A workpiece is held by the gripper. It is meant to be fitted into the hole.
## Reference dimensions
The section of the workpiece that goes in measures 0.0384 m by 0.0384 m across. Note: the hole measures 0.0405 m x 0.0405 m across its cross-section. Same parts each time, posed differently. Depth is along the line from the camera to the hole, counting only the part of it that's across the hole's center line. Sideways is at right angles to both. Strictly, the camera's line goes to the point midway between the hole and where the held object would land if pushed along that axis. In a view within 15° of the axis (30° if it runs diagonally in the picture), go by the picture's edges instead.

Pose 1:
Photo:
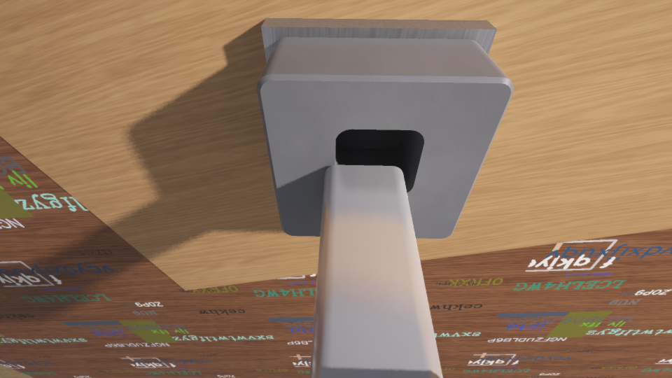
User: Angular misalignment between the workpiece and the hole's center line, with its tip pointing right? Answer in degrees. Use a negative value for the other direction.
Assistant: 1
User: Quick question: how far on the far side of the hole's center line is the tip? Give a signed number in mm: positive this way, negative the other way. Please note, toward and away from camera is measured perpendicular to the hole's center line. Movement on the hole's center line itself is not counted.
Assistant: 16.5
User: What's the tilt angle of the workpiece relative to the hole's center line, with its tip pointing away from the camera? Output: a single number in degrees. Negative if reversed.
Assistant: -1
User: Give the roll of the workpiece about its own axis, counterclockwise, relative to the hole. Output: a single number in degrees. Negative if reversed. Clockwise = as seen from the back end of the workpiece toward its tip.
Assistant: 0
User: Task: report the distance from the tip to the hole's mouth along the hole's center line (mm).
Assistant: 1.9 mm

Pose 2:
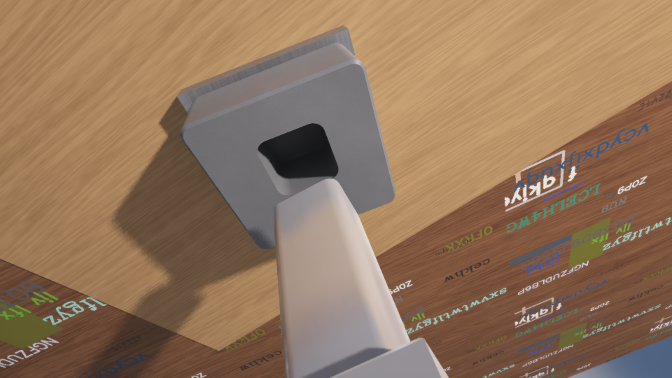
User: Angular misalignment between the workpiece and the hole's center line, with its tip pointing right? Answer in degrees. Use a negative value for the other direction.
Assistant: 0
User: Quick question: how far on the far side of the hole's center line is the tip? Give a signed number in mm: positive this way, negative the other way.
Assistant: 17.1
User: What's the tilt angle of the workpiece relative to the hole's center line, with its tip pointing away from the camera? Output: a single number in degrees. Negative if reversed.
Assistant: 0
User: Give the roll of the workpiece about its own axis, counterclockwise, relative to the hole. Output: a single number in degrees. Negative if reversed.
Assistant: 8
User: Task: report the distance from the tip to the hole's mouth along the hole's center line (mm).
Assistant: 31.4 mm

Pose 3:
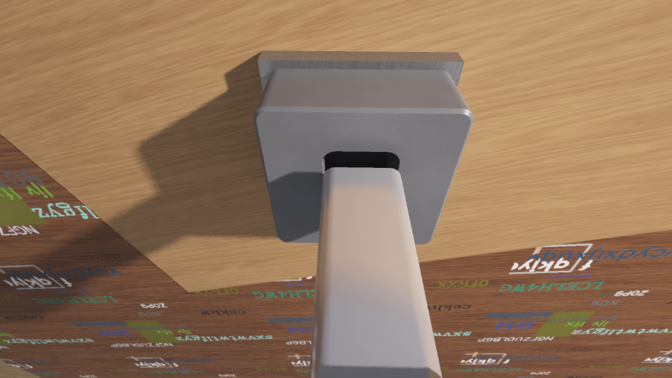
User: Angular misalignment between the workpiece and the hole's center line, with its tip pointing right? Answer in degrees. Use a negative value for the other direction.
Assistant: 0
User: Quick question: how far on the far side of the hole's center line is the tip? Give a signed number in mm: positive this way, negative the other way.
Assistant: 0.0
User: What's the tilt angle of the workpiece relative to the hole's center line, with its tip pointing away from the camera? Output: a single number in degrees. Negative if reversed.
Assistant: 0
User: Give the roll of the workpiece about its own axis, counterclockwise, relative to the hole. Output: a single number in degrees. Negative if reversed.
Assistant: 0
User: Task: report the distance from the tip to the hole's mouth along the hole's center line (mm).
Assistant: 11.5 mm

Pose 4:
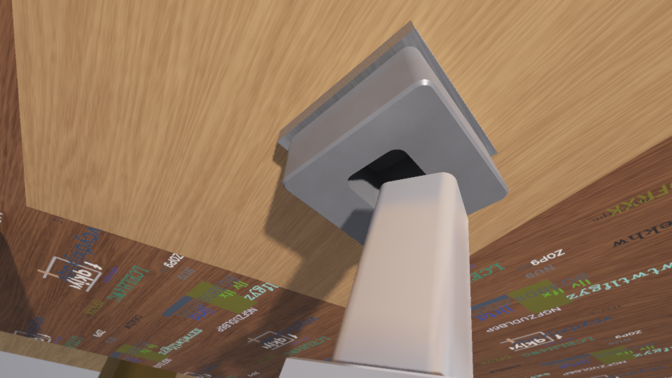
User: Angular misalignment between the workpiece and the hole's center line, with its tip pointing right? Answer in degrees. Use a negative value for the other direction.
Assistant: 14
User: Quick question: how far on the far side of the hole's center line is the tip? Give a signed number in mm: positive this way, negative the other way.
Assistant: -3.9
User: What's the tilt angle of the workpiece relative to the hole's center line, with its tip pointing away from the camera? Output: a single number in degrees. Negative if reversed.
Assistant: 7
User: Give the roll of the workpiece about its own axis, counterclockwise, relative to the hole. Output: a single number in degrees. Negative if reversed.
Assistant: -15
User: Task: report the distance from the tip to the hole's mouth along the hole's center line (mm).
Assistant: 25.8 mm

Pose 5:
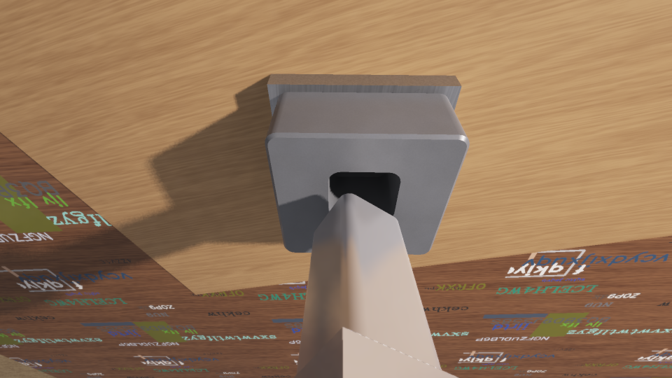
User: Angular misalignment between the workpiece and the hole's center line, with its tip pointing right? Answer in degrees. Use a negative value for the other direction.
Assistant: -2
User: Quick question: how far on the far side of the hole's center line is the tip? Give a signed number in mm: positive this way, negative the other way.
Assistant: 9.1
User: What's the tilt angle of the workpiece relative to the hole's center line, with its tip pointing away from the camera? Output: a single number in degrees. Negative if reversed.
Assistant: 16
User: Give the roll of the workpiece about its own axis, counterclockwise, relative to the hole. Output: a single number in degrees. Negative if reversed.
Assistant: -32
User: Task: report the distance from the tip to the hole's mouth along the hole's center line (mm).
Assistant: 16.4 mm

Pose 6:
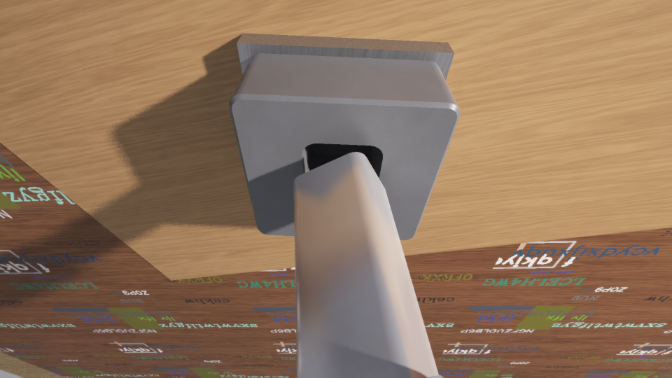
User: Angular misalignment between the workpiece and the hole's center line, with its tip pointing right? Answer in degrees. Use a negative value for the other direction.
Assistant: -7
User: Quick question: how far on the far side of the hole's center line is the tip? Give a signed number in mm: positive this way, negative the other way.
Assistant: -0.1
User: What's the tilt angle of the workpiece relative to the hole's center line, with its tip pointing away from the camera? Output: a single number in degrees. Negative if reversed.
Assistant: -2
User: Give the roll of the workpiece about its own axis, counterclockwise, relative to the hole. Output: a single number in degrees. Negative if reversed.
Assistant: 29
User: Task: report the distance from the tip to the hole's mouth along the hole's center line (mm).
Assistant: 9.9 mm

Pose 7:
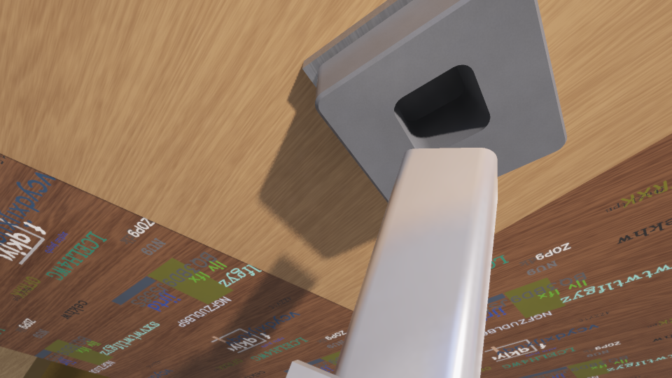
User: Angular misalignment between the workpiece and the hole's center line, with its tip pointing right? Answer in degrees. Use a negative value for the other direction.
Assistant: 26
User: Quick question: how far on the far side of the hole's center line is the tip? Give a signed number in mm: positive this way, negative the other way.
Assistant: 10.6
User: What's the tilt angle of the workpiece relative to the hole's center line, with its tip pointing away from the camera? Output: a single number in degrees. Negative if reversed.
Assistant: -2
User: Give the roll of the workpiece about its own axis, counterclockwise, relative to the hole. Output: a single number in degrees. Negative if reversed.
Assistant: -13
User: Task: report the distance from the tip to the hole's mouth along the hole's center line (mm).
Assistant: 33.5 mm

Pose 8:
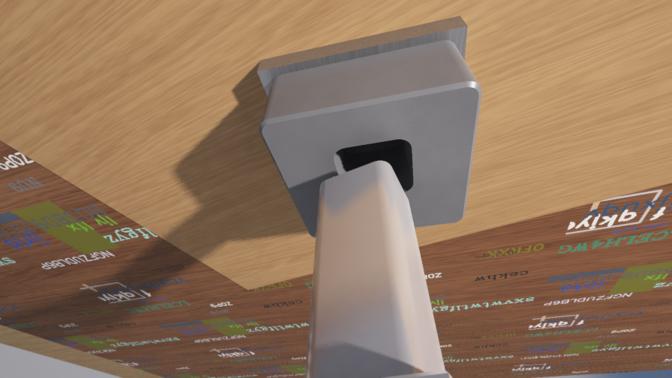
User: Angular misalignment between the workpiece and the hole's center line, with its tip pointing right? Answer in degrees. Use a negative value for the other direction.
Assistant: 0
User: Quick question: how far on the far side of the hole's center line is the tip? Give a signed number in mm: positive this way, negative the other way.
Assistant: 2.5
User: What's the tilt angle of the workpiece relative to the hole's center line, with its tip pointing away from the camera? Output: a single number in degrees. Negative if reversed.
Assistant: 4
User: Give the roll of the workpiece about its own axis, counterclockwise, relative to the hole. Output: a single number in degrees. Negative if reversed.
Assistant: 15
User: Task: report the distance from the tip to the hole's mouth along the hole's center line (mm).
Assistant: 14.4 mm
